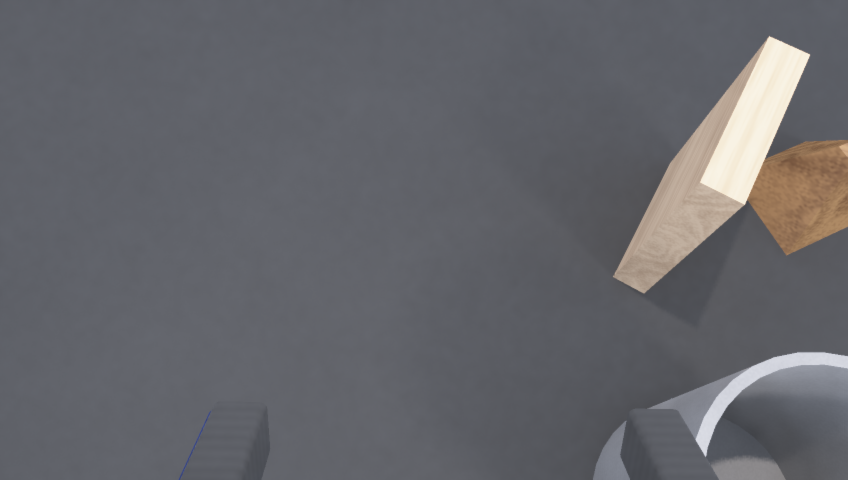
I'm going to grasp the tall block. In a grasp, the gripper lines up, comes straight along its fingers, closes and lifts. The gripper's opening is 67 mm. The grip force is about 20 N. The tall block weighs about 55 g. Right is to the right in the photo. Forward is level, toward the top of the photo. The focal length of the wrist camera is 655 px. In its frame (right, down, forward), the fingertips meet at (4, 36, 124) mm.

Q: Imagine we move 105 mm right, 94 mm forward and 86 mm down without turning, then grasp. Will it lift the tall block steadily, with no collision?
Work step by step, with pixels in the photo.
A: Open fingertips: (621, 191) and (800, 195)
Their height above the table: 59 mm
Way in: clear.
The fingers overlap it by 32 mm from their tips.
Width at the pads: 25 mm
Once gripped, the pads press on it head-on.
Weight: about 55 g
Center of mass: (699, 179)
The pads can hold that.
Answer: Yes.
